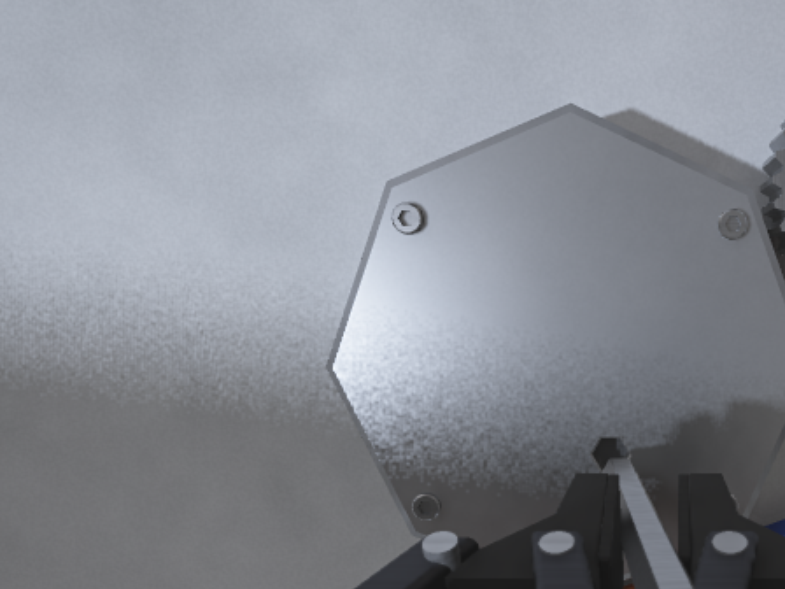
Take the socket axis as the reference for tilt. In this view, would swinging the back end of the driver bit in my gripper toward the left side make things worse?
No

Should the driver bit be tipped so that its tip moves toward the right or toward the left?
Its tip should move toward the right.

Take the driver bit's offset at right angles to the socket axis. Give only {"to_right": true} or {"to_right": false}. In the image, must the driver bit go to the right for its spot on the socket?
{"to_right": false}

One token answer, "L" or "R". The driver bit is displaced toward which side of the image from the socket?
R

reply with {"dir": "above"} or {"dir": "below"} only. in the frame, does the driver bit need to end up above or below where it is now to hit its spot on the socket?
{"dir": "above"}

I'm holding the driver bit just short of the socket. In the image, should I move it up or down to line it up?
up
